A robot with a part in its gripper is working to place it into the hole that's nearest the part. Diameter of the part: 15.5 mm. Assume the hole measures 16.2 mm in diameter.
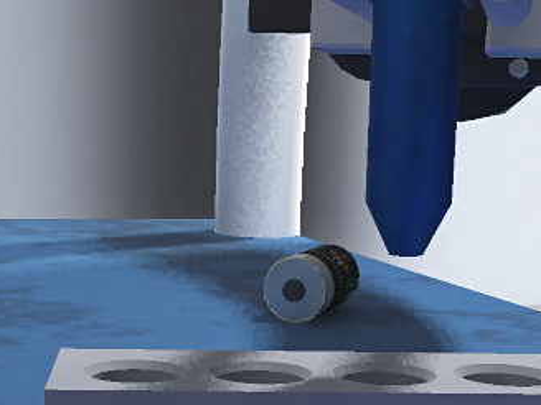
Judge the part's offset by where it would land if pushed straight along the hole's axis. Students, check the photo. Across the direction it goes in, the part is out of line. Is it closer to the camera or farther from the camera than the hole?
Farther
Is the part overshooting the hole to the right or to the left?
right
